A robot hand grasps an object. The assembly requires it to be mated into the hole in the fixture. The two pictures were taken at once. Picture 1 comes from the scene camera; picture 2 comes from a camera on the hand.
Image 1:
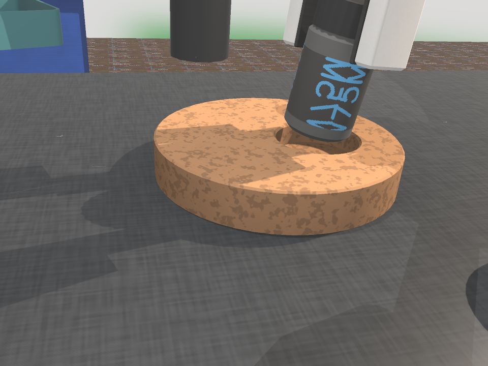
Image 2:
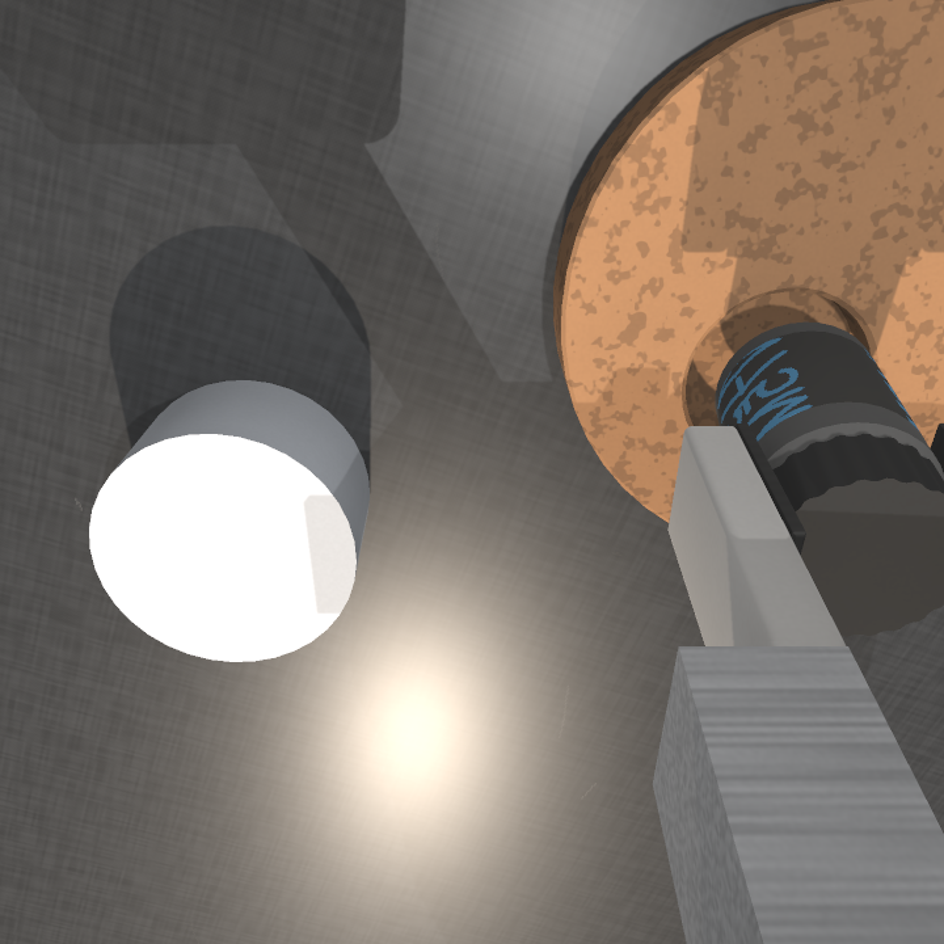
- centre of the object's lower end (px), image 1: [315, 128]
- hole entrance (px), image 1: [317, 136]
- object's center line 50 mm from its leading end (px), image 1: [353, 9]
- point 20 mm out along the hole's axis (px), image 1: [323, 91]
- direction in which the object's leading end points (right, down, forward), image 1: [-0.21, 0.85, 0.48]
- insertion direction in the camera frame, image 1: [-0.06, 0.89, 0.46]
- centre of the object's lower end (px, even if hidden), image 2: [792, 390]
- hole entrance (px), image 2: [779, 384]
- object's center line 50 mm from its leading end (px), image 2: [859, 545]
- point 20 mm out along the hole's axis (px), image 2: [816, 423]
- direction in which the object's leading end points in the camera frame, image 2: [0.12, -0.54, 0.83]
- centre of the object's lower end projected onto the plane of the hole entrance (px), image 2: [787, 384]
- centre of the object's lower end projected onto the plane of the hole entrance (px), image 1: [315, 135]
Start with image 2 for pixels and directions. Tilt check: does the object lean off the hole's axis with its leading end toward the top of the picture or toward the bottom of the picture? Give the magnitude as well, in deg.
up, 6.2 degrees
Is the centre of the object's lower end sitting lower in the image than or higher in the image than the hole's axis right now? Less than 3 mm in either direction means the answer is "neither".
neither
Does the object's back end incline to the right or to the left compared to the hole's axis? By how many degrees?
left, 7.0 degrees
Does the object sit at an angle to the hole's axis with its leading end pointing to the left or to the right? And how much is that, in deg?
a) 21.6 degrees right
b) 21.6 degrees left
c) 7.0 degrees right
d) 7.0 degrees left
c
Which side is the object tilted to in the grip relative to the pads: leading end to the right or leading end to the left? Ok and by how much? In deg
right, 7.0 degrees
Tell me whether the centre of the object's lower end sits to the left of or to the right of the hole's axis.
right
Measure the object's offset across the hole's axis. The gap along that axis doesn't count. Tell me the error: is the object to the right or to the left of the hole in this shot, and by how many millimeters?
To the right, 1.5 millimeters
